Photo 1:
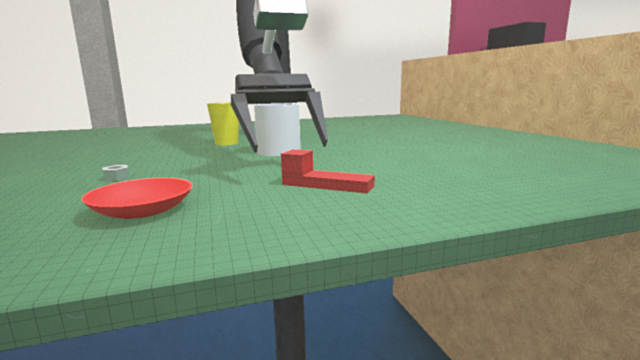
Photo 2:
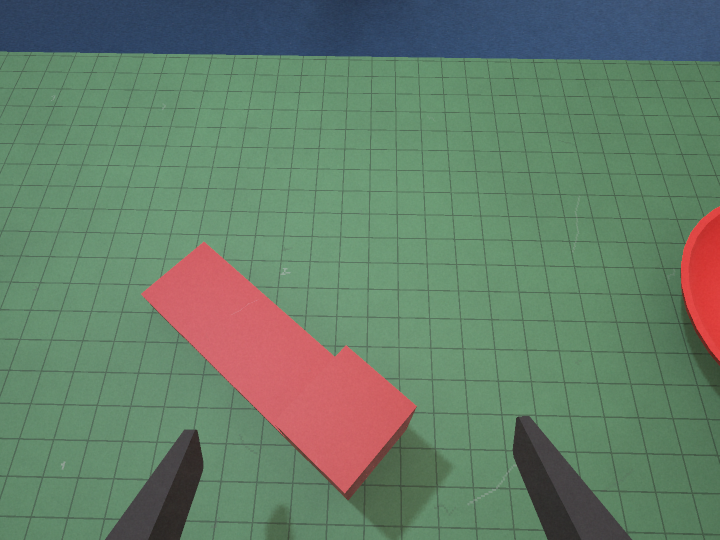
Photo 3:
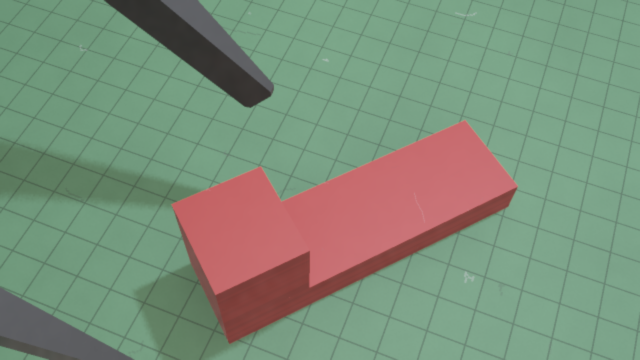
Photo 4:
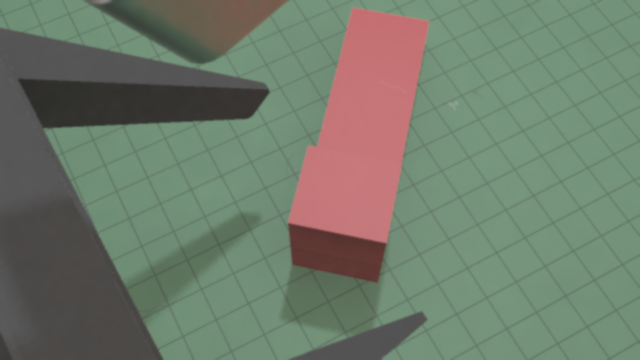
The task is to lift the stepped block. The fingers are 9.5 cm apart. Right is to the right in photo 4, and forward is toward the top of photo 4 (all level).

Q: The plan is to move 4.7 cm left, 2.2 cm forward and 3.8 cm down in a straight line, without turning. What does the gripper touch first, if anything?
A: Nothing
